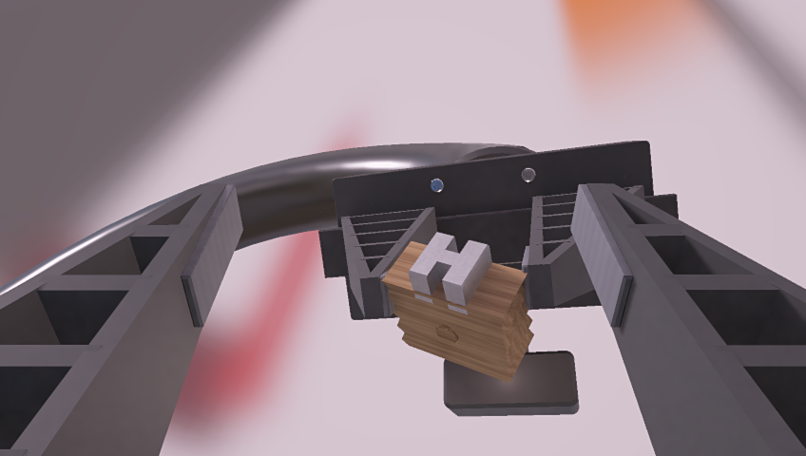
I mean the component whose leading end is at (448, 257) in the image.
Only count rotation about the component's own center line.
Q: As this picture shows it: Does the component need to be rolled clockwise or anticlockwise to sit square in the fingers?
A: anticlockwise
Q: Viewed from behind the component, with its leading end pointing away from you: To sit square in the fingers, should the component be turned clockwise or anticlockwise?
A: clockwise
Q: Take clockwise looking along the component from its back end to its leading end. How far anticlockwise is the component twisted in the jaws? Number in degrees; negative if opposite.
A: 24
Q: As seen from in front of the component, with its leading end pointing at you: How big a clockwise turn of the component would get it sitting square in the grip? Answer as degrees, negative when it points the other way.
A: -24
